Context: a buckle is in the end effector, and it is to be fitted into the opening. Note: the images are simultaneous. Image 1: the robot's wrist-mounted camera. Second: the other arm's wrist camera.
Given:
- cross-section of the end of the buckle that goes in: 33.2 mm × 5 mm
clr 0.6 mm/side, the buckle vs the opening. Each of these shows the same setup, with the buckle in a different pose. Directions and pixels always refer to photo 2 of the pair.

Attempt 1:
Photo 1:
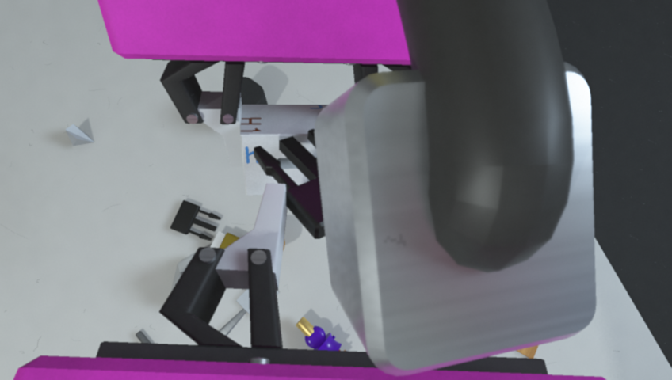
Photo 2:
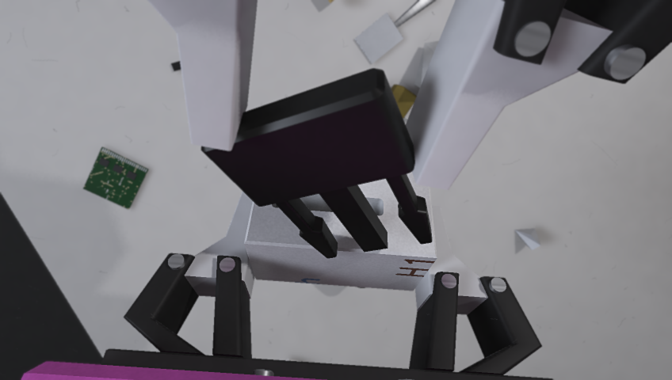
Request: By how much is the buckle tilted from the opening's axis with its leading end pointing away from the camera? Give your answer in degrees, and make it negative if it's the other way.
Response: 0
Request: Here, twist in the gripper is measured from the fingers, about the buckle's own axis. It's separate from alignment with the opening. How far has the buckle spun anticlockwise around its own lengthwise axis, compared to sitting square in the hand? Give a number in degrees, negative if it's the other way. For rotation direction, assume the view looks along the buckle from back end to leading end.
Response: -2
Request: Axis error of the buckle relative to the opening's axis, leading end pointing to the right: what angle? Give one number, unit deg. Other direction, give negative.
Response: 29
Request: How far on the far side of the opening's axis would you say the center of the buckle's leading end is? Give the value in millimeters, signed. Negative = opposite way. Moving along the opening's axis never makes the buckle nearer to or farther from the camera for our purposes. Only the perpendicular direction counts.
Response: -13.8
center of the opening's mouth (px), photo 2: (328, 203)
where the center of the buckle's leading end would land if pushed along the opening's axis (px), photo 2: (372, 253)

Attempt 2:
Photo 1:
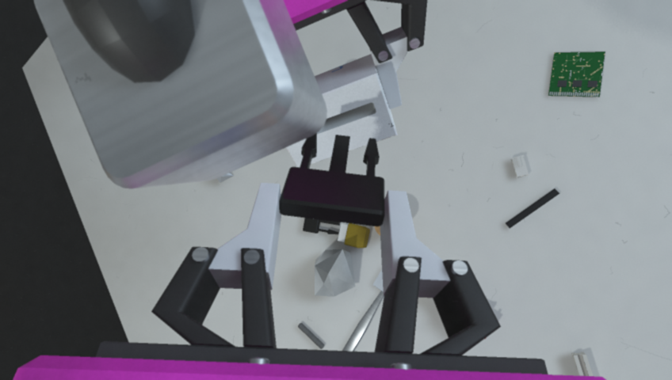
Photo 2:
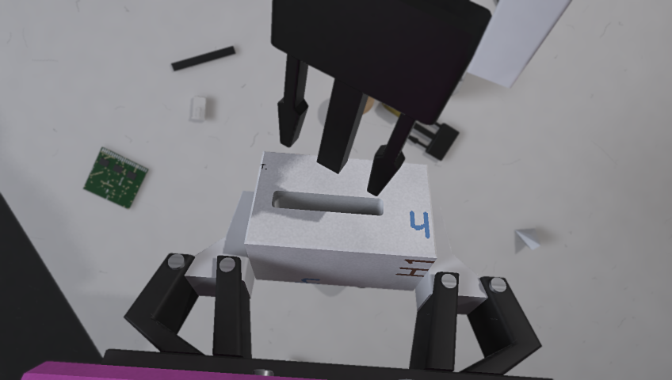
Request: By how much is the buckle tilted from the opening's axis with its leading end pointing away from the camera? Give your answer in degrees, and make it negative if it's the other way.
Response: -1
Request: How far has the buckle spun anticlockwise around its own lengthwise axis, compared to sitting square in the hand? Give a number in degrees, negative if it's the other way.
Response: 0
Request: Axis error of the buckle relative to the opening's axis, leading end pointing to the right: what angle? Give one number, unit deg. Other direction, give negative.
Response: -6
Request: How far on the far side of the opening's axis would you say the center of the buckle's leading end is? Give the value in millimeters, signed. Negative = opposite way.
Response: 0.2
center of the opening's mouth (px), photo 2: (328, 203)
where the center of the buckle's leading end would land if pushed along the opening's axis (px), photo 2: (328, 202)

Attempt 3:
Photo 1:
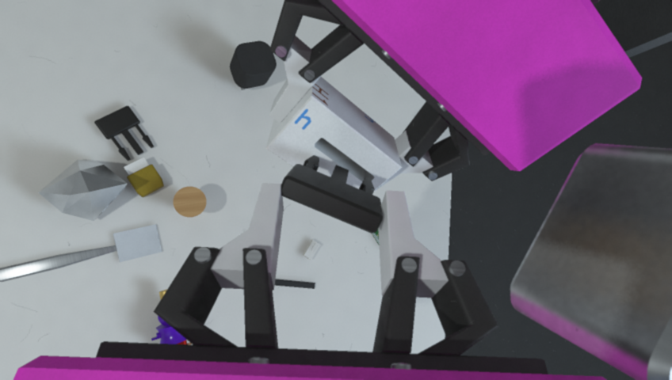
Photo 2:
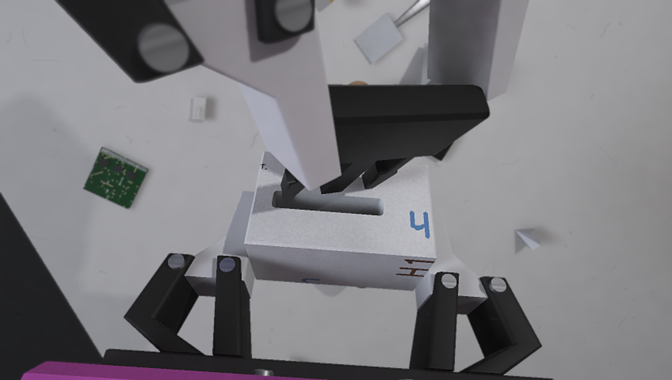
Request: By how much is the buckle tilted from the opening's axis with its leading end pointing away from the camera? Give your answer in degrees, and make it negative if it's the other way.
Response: 12
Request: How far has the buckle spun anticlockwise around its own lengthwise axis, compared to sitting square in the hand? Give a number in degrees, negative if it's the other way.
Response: -18
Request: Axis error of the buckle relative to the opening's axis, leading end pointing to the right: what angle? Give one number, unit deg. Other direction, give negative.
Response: -17
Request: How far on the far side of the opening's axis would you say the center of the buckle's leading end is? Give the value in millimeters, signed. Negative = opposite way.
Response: 3.6
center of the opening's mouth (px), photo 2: (328, 203)
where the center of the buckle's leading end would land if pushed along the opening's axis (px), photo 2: (328, 193)

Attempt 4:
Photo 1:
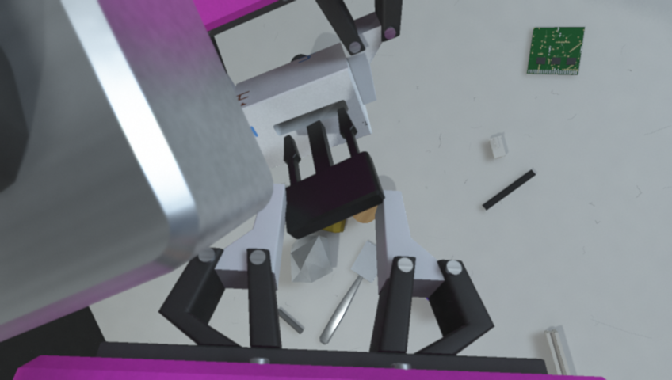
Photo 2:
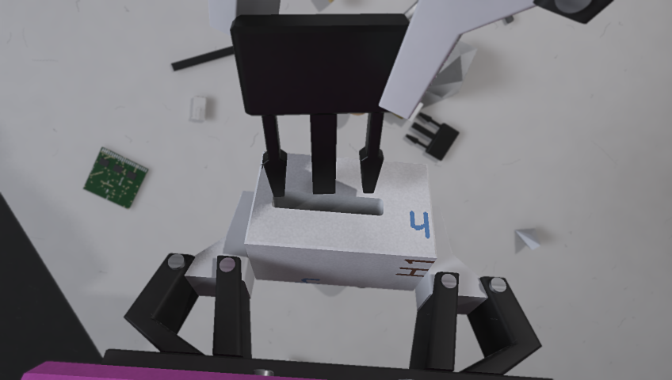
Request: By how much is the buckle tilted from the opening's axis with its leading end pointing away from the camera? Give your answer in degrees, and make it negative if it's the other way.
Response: -11
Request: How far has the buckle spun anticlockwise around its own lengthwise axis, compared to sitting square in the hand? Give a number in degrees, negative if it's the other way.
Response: 30
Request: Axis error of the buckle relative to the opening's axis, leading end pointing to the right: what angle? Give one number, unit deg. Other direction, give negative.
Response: 3
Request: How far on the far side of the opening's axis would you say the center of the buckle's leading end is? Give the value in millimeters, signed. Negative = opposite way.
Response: 1.5
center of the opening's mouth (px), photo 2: (328, 203)
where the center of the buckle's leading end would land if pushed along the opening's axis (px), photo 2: (323, 198)
